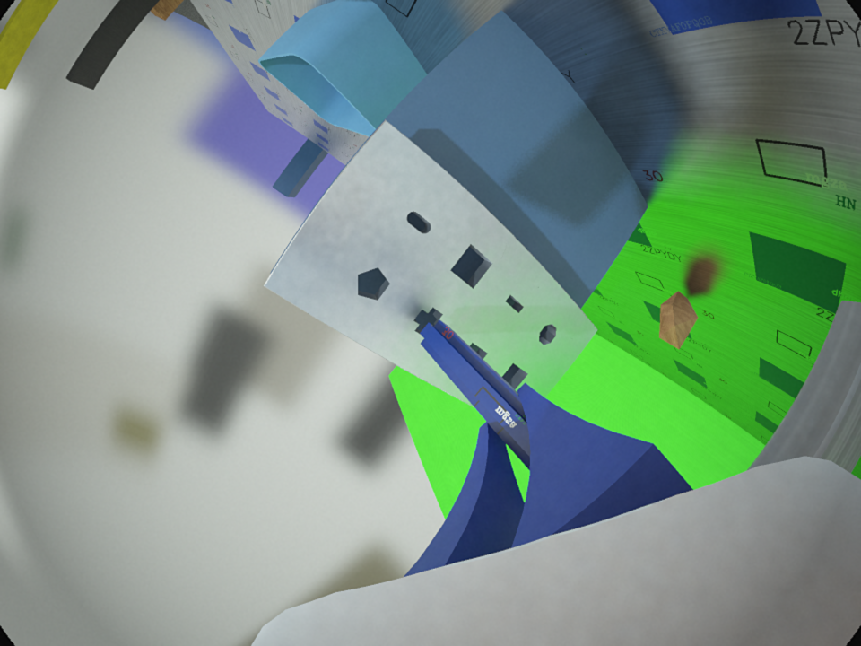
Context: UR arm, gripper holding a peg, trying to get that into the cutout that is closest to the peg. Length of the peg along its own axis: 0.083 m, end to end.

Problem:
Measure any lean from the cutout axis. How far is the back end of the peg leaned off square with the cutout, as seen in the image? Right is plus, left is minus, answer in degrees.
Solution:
9°
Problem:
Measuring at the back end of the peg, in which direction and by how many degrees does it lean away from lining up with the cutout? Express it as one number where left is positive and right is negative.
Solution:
-9°
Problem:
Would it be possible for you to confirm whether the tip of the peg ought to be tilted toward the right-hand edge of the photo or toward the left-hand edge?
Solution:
It ought to be tilted toward the right-hand edge.
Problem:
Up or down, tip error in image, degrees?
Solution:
Up 8°
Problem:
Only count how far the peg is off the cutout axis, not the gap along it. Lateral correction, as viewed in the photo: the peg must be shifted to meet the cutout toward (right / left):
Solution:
Right
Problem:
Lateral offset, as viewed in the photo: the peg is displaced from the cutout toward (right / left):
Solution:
Left
